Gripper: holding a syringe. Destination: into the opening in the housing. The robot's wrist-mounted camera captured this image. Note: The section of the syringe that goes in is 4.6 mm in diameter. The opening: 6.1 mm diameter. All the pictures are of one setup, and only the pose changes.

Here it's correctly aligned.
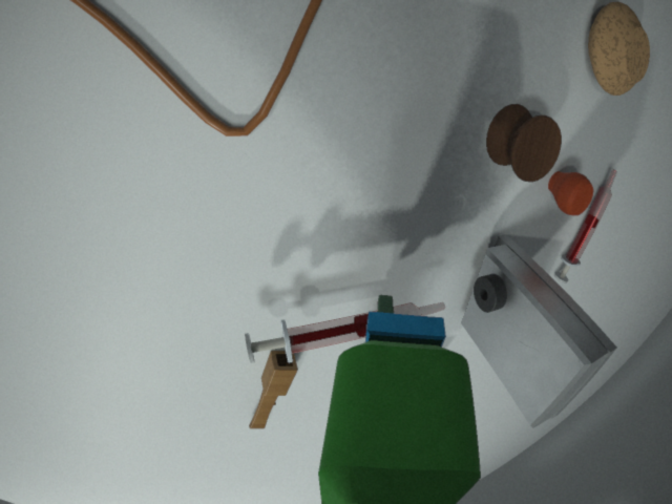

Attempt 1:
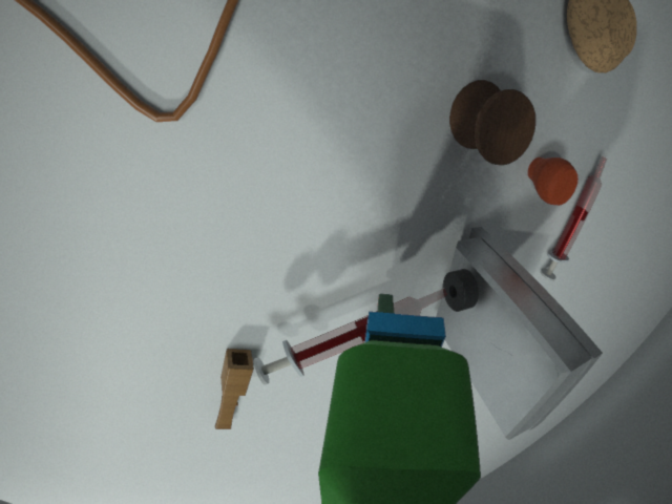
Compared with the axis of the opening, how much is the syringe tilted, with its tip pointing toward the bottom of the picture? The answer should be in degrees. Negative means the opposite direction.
-11.4
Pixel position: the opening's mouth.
(453, 292)
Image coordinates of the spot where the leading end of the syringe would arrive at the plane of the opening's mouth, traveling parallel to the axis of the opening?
(451, 290)
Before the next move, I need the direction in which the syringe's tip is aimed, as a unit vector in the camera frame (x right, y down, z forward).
[0.92, -0.38, 0.09]

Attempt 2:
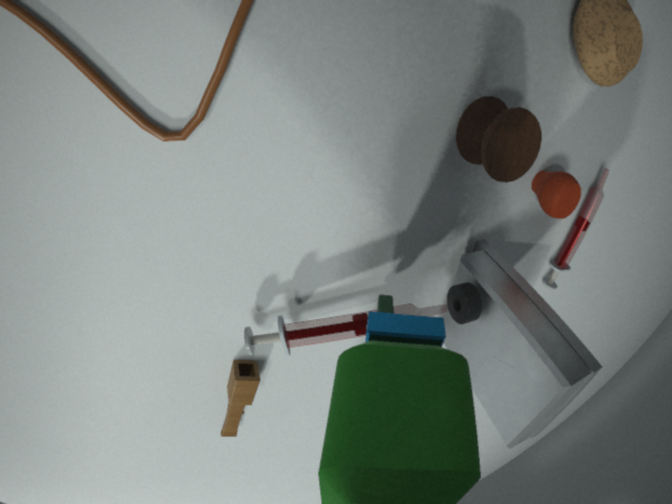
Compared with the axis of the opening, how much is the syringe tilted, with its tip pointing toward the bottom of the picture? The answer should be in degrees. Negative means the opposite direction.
3.0
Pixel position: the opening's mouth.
(456, 305)
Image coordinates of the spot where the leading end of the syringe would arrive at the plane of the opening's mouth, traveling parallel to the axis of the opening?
(457, 305)
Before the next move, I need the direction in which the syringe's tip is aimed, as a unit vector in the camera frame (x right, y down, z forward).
[0.99, -0.15, 0.07]

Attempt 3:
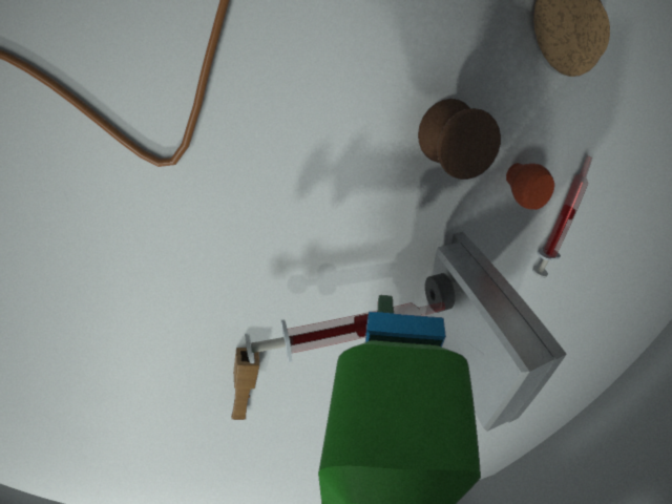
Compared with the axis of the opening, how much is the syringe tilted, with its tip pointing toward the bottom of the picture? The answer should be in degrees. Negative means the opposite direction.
1.1
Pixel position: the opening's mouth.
(432, 294)
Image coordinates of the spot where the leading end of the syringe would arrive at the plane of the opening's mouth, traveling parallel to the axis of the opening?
(443, 305)
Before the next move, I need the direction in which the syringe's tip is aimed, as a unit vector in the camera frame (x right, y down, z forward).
[0.96, -0.16, 0.24]

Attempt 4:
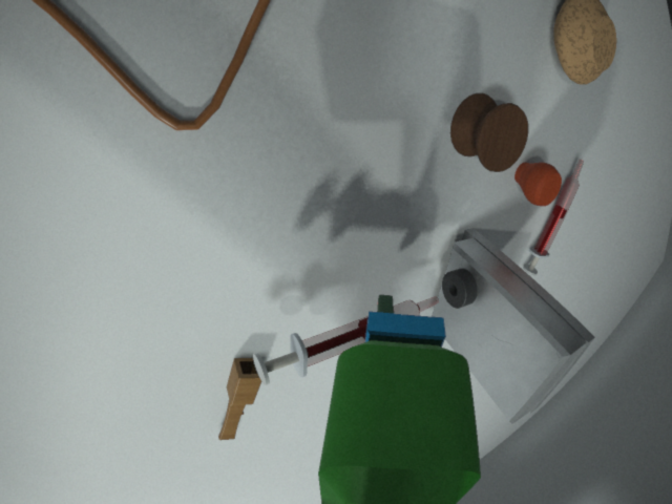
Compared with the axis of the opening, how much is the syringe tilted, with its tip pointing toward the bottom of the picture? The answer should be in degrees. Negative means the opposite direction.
-4.5
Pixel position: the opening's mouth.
(453, 290)
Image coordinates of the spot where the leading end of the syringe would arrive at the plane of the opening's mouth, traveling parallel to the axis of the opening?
(448, 295)
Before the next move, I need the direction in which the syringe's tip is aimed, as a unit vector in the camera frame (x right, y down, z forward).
[0.86, -0.23, 0.46]

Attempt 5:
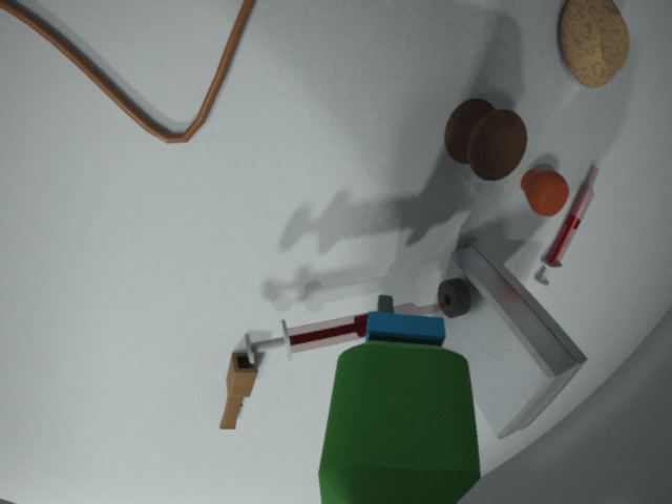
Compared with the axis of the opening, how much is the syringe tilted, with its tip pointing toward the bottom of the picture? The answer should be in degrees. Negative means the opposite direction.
0.0
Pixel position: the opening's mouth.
(447, 299)
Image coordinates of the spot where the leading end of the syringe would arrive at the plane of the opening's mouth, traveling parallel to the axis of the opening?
(450, 304)
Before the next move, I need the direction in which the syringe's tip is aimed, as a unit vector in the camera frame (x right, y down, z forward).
[0.96, -0.16, 0.24]

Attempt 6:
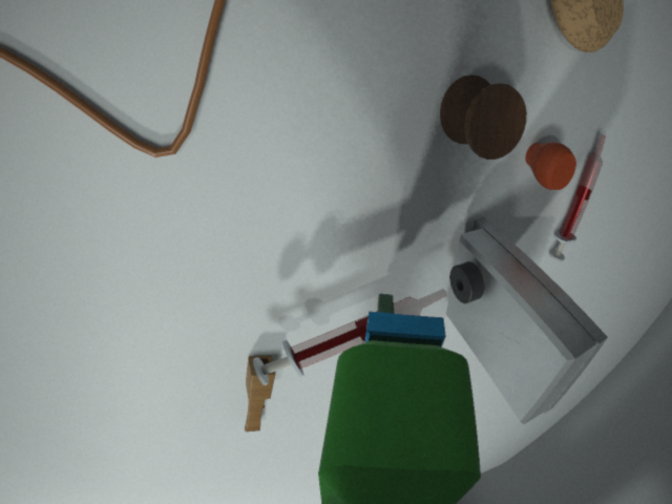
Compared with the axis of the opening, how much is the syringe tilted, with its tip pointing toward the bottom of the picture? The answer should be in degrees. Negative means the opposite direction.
-6.3
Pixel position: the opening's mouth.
(459, 285)
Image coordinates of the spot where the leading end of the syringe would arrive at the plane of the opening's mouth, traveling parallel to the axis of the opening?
(460, 286)
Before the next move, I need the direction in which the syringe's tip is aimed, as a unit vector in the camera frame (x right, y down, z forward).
[0.92, -0.38, 0.10]

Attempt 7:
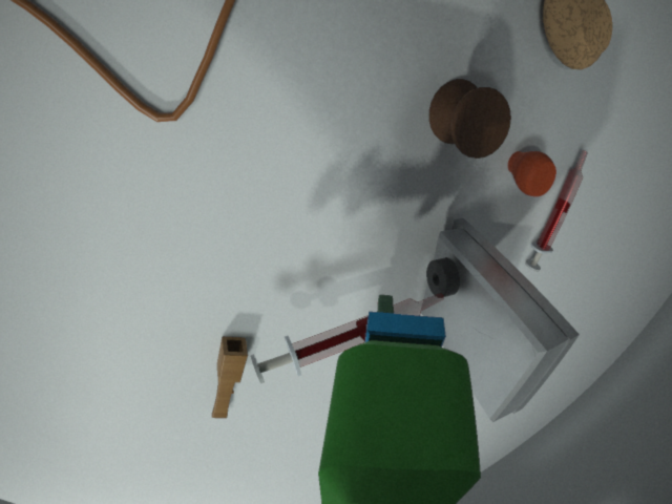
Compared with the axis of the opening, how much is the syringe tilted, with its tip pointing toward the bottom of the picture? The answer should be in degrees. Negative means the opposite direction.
-8.0
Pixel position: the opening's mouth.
(435, 279)
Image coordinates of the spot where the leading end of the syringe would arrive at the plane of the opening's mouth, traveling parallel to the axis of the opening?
(442, 296)
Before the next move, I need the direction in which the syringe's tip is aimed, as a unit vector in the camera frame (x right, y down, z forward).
[0.91, -0.29, 0.28]
